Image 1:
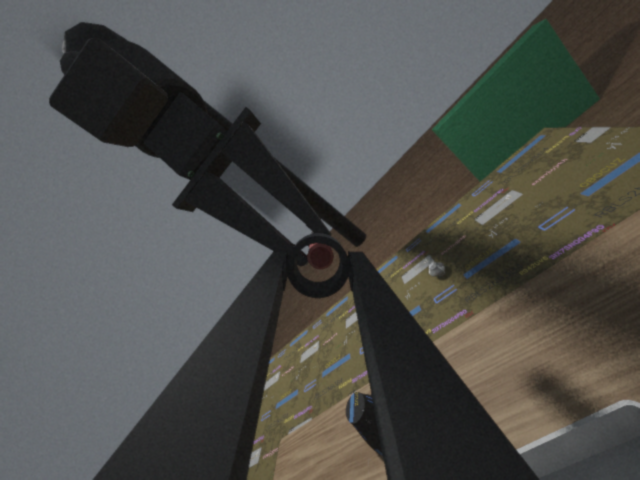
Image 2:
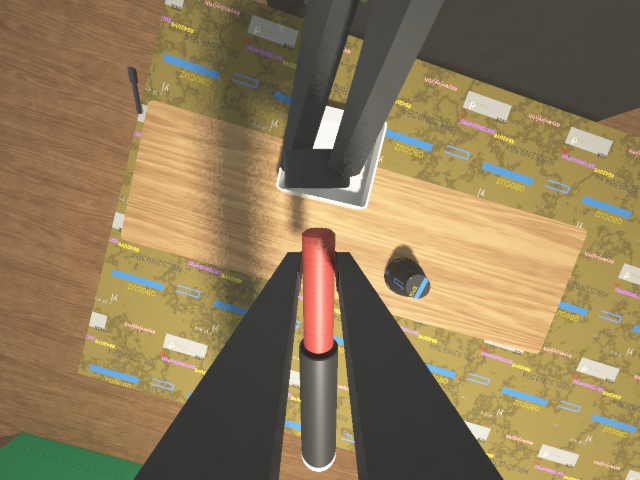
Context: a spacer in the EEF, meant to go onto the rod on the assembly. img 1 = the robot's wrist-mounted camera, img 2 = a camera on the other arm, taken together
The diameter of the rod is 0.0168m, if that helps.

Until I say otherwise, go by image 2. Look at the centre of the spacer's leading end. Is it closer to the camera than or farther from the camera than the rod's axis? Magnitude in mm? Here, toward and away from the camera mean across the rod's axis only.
2.5 mm closer
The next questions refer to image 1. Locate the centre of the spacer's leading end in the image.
(318, 260)
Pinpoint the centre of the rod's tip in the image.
(320, 257)
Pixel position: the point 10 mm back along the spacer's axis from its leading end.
(318, 265)
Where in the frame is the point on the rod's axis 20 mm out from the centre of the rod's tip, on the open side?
(320, 264)
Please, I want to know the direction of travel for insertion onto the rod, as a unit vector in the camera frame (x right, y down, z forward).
[0.00, -0.11, 0.99]
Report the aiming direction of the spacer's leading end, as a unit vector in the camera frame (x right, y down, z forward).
[0.00, -0.11, 0.99]
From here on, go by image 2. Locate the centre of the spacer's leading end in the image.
(317, 187)
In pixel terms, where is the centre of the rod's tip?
(318, 230)
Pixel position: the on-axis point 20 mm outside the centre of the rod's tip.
(318, 188)
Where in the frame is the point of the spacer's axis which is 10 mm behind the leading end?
(317, 164)
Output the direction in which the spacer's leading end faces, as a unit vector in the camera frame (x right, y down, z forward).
[0.00, 0.97, 0.24]
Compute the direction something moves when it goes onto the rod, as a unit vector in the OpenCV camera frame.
[0.00, 0.97, 0.24]
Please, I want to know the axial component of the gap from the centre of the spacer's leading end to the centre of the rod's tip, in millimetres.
20.8
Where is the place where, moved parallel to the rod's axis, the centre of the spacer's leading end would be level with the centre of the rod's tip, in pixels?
(317, 231)
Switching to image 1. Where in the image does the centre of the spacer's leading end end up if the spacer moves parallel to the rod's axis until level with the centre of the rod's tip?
(318, 253)
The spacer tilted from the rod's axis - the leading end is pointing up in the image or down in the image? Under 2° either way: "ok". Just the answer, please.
ok
